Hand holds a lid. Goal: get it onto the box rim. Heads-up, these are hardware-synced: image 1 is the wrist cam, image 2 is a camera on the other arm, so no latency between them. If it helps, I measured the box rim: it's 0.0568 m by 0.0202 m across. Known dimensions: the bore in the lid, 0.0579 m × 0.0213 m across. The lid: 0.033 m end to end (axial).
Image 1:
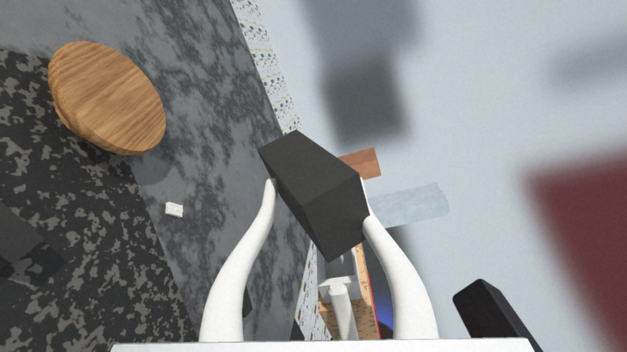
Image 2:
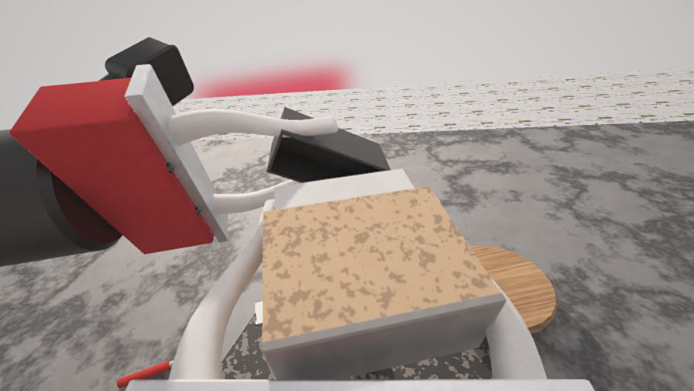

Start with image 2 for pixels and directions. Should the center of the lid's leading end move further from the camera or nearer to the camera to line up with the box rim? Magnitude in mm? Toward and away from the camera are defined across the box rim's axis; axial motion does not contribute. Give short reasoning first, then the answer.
Image 2: leading end at (330, 171), box rim at (340, 195)
Image 1: leading end at (320, 212), box rim at (333, 236)
Let g be the gap along the axis, d the offset away from image 2's camera, and s the offset to the right in image 2
s ≈ -1.5 mm
In image 2 it looks 13.2 mm out along the axis: 0.65 g - 0.76 d - 0.01 s = 13.2
In image 1 it looks 13.7 mm out along the axis: 0.62 g + 0.27 d + 0.74 s = 13.7
Solving: g = 22.9 mm, d = 2.2 mm
Final answer: 2.2 mm nearer

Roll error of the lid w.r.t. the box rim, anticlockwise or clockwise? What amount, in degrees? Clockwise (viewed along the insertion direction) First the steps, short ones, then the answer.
Across its leading end, its midline runs from (273, 152) to (380, 188)
Matched to the box rim, that would run from (271, 177) to (388, 166)
So it's rolled about 27° anticlockwise
Final answer: 27° anticlockwise

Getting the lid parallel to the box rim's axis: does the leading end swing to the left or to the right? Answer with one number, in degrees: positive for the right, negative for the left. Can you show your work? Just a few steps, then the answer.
Leading end at (330, 171)
30 mm back along its center line: (326, 145)
If it were straight, that would be at (322, 143)
The difference has a component of 3.6 px to the right
At about 1.68 px/mm, that's 3.6 / 1.68 = 2.1 mm
Its back end leans asin(2.1 / 30) = 4° that way, so its leading end points to the left
Final answer: 4

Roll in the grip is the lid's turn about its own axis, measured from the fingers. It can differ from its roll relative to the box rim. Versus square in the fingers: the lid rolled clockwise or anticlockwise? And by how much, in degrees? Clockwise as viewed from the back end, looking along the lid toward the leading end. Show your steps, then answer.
Across its leading end, its midline runs from (273, 152) to (380, 188)
Square in the fingers, that would run from (271, 176) to (387, 167)
So it's rolled about 26° anticlockwise
Final answer: 26° anticlockwise

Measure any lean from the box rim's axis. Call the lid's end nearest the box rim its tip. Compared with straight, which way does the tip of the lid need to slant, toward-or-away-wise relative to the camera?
Away from the camera

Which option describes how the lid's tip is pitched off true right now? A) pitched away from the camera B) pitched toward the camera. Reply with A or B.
B
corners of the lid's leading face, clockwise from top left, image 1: (280, 196), (314, 177), (375, 233), (328, 264)
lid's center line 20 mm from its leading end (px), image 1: (307, 182)
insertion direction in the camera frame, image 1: [0.24, 0.74, 0.63]
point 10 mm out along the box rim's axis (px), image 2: (336, 182)
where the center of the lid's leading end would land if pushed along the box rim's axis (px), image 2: (338, 200)
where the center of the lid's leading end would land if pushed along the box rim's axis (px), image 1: (329, 239)

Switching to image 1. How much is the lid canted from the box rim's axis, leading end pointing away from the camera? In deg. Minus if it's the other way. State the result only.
-6

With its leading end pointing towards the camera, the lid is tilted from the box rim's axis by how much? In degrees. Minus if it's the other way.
6
